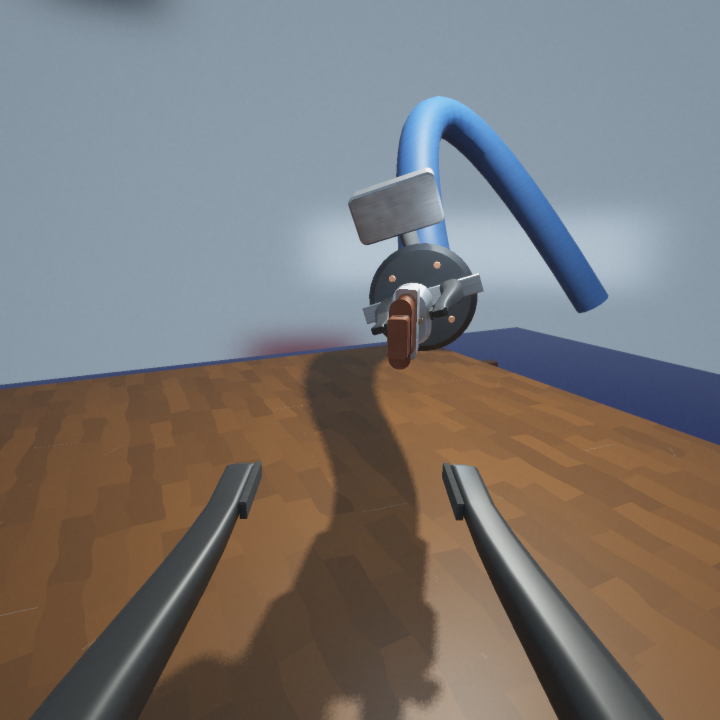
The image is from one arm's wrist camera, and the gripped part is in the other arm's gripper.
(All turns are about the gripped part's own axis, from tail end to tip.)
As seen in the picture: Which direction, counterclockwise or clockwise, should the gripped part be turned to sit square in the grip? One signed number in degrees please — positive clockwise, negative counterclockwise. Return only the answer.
-17
